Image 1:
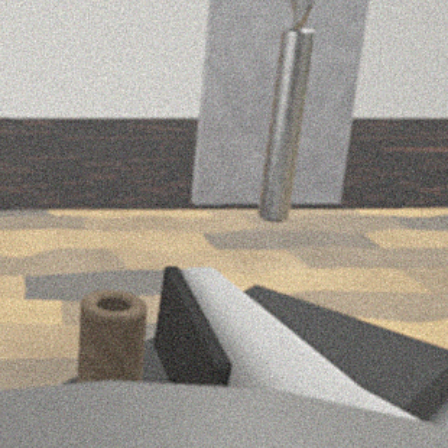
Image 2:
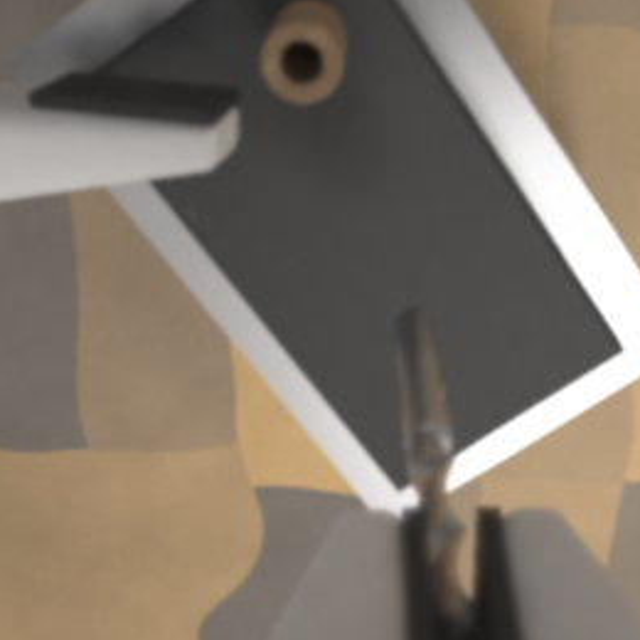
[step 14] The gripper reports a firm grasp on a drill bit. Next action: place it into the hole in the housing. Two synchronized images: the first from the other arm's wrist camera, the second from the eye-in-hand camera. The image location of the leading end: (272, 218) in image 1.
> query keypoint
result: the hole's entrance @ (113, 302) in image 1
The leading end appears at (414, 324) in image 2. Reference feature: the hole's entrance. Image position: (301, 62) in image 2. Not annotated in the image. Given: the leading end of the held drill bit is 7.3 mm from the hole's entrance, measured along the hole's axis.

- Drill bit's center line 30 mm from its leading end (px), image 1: (298, 33)
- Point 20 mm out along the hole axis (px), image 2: (289, 96)
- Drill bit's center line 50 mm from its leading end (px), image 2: (443, 556)
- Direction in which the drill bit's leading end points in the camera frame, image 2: [-0.09, -0.44, 0.89]
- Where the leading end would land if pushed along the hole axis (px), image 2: (412, 303)
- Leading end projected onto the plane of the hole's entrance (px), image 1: (267, 260)
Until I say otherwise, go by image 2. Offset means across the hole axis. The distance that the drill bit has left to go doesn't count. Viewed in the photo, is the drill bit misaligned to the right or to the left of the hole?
Right
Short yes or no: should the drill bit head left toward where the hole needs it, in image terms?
Yes
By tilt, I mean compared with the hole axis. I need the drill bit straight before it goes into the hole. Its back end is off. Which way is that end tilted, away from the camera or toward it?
Away from the camera.
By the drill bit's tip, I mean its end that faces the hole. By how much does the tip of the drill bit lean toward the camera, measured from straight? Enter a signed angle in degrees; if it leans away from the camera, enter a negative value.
1.7°
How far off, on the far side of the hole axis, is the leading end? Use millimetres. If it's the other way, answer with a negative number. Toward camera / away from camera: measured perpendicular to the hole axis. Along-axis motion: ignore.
29.3
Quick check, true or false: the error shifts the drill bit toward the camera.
False
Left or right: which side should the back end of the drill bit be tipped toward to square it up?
Left
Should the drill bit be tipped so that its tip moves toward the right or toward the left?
Its tip should move toward the right.
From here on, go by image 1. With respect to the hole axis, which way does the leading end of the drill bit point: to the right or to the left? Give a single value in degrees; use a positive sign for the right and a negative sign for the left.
-1.1
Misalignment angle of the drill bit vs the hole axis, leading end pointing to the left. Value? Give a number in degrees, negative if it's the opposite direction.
1.1
